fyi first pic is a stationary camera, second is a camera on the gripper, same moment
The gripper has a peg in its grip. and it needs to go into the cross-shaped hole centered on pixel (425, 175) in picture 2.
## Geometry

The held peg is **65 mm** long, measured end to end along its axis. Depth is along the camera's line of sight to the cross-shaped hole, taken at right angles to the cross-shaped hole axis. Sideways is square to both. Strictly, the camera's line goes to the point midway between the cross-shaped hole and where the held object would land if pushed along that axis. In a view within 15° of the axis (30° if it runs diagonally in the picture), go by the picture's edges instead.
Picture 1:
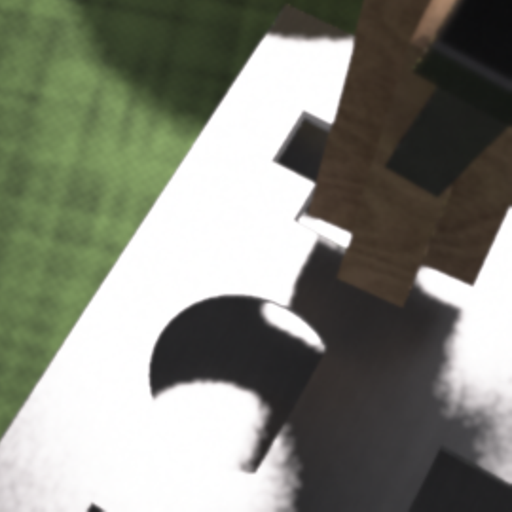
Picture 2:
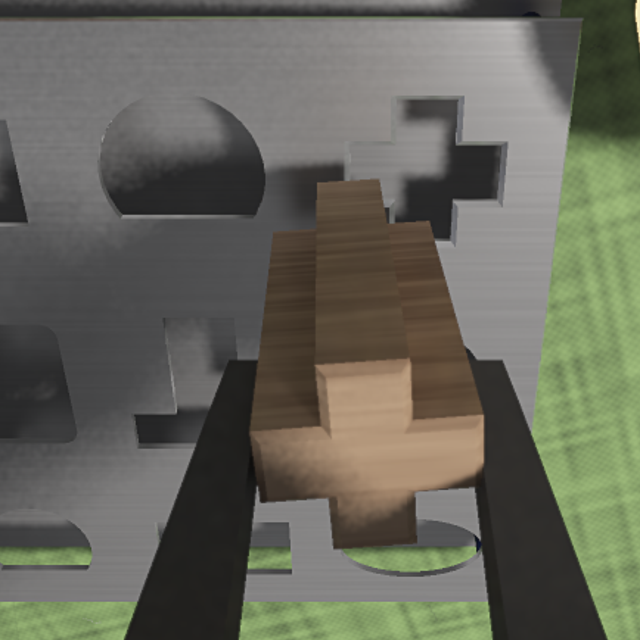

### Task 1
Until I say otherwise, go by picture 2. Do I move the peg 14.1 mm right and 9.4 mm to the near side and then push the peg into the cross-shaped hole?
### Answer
No. Tilt the peg's back end 3 degrees left and 3 degrees to the far side, pivoting on its leading end. Turn it 3 degrees clockwise, as seen from its back end. Then make that move, and guide it straight in.

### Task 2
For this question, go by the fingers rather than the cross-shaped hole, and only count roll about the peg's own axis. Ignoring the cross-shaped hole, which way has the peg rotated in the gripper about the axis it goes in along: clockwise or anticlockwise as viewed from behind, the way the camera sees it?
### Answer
anticlockwise

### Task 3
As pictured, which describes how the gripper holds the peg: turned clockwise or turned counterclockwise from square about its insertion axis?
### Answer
It's held turned counterclockwise from square.
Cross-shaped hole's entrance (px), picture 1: [364, 174]
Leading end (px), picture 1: [399, 229]
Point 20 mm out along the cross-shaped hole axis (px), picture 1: [387, 116]
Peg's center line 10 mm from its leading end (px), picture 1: [411, 197]
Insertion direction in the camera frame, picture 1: [0.06, 0.55, 0.84]
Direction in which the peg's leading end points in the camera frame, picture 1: [0.07, 0.60, 0.80]
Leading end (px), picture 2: [353, 251]
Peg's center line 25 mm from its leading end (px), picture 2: [357, 314]
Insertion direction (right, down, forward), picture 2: [0.00, -0.54, 0.84]
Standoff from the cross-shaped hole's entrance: 11.8 mm
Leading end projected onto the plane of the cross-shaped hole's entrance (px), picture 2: [353, 224]
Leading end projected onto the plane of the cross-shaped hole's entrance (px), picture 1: [385, 260]

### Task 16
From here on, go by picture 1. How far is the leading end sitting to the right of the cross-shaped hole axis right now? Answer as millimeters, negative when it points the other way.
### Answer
+8.9

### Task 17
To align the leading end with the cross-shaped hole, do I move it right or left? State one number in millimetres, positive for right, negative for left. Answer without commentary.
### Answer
-8.9
